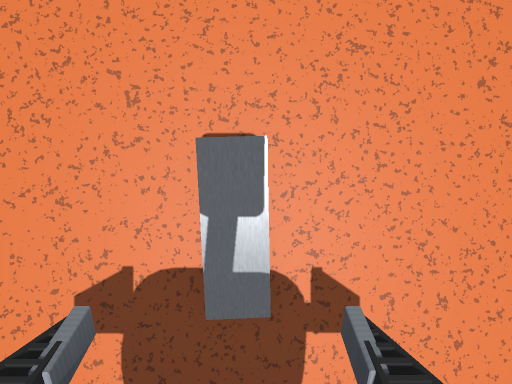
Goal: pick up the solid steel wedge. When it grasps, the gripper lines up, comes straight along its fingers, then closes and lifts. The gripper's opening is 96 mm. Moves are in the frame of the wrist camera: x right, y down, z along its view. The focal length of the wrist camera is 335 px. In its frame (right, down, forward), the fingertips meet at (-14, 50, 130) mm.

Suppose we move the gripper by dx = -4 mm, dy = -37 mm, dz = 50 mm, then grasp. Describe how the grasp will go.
It's held firmly, and lifts cleanly.
